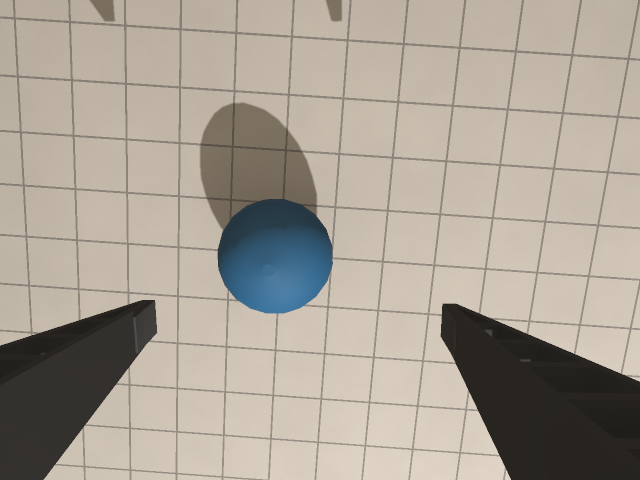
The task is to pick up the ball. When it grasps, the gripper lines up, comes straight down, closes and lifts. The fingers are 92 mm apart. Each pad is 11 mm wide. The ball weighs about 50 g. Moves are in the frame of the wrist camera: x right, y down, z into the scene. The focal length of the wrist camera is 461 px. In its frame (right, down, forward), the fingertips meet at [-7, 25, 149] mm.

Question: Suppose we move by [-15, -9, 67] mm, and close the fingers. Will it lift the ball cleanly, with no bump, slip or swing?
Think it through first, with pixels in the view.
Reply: Open fingertips: [175, 273] and [371, 275]
Their height above the table: 33 mm
Way in: clear.
The fingers overlap it by 22 mm from their tips.
Width at the pads: 52 mm
Once gripped, the pads press on it about 10° from head-on.
Weight: about 50 g
Center of mass: [275, 255], 8 mm horizontally from the middle of where it's gripped
The pads can hold that.
Answer: Yes.
